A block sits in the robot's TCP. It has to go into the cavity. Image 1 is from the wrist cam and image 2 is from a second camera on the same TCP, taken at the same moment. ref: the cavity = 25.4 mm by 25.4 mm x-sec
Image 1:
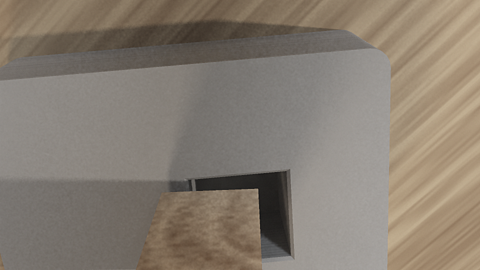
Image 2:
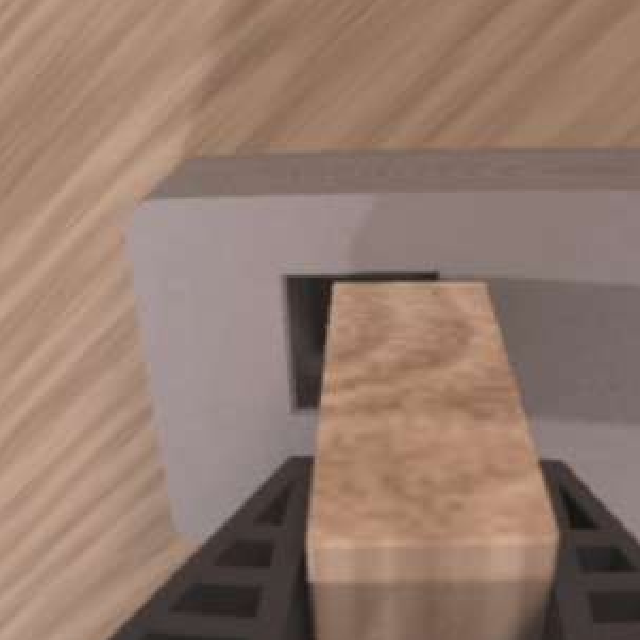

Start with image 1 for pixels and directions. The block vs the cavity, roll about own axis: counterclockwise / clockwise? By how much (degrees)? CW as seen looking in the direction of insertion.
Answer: Clockwise, 2°
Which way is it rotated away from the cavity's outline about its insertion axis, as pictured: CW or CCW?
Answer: CW
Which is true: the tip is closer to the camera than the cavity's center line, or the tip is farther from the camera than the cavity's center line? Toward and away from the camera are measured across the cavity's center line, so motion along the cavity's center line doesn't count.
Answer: Farther
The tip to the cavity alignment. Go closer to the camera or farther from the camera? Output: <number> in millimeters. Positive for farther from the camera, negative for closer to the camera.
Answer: -1.2
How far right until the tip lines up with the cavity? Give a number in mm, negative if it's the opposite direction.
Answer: 7.6
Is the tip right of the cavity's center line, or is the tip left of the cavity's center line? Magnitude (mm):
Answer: Left, 7.6 mm
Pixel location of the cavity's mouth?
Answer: (241, 220)
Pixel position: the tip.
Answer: (213, 232)
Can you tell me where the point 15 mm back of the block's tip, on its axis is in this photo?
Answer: (209, 265)
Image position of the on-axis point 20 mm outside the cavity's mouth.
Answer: (245, 263)
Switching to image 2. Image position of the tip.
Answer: (408, 348)
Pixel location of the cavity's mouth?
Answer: (364, 346)
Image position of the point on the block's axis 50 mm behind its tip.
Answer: (423, 533)
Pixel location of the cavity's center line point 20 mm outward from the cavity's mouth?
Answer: (355, 404)
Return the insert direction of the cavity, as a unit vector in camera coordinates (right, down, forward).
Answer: [0.03, -0.38, 0.92]
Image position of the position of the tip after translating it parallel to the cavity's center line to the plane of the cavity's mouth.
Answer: (409, 341)
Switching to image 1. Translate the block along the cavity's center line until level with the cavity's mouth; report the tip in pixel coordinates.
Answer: (213, 226)
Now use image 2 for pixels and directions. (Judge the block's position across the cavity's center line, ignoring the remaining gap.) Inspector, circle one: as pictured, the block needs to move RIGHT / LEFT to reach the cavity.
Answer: Left
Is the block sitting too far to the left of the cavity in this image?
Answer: No
